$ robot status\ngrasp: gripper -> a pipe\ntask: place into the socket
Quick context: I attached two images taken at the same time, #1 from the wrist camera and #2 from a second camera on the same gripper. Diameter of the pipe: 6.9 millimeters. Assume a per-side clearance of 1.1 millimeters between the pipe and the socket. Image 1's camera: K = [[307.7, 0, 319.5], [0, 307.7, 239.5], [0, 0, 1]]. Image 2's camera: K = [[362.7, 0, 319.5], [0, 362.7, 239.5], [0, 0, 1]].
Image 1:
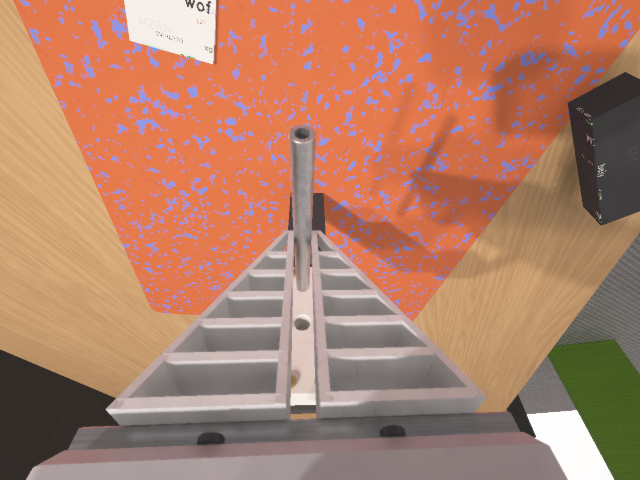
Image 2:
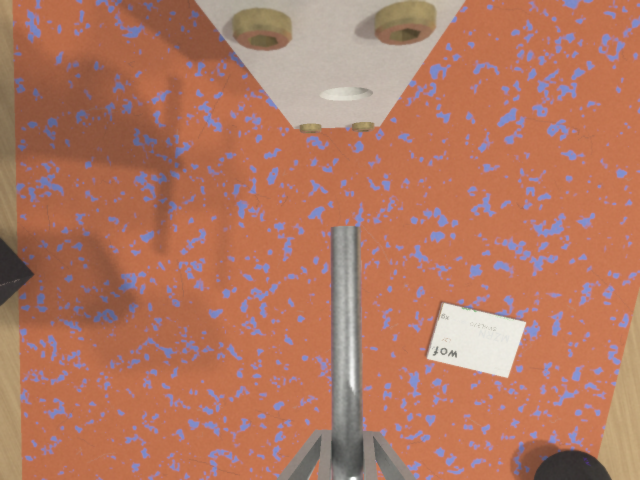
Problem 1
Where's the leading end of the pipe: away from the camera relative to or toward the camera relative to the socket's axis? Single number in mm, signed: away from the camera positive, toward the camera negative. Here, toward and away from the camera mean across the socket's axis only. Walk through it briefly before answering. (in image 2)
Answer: Image 2: tip at x=345, y=227, socket at x=346, y=94
Image 1: tip at x=302, y=286, socket at x=302, y=322
Let g be the gap along the axis, d the offset away from image 2's camera, and s the offset to the right in image 2
s ≈ -0.4 mm
In image 2 it looks 28.1 mm out along the axis: 0.97 g + 0.23 d = 28.1
In image 1 it looks 18.6 mm out along the axis: 0.47 g + 0.88 d = 18.6
Solving: g = 27.4 mm, d = 6.5 mm
Answer: 6.5
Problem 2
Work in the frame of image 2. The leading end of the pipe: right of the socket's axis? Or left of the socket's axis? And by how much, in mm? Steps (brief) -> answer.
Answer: Tip at x=345, y=227, socket at x=346, y=94
Gap along the axis ≈ 27.3 mm
Pushed straight in, it lands at x=344, y=101
Its miss has a component of 1.9 px left
Scale that way ≈ 4.83 px/mm
Offset = 1.9 / 4.83 = 0.4 mm
Answer: Left, 0.4 mm
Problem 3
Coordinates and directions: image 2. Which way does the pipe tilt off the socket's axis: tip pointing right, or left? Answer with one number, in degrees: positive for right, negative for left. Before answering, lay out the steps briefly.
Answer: Tip at x=345, y=227
50 mm back along its center line: x=347, y=456
If it were straight, that would be at x=347, y=428
The difference has a component of 0.4 px left
At about 4.32 px/mm, that's 0.4 / 4.32 = 0.1 mm
Its tail end leans asin(0.1 / 50) = 0° that way
Answer: 0
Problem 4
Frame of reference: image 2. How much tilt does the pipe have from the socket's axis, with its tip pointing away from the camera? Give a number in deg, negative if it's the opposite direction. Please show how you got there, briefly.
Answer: Tip at x=345, y=227
50 mm back along its center line: x=347, y=456
If it were straight, that would be at x=347, y=428
The difference has a component of 32.1 px toward the camera
At about 2.99 px/mm, that's 32.1 / 2.99 = 10.7 mm
Its tail end leans asin(10.7 / 50) = 12° that way, so its tip points away from the camera
Answer: 12
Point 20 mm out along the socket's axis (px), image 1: x=302, y=304
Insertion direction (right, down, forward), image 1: [-0.04, 0.68, 0.73]
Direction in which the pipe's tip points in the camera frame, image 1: [-0.05, 0.51, 0.86]
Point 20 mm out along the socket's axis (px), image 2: x=347, y=195
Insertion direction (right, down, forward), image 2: [-0.02, -0.99, -0.14]
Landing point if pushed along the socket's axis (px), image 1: x=302, y=312
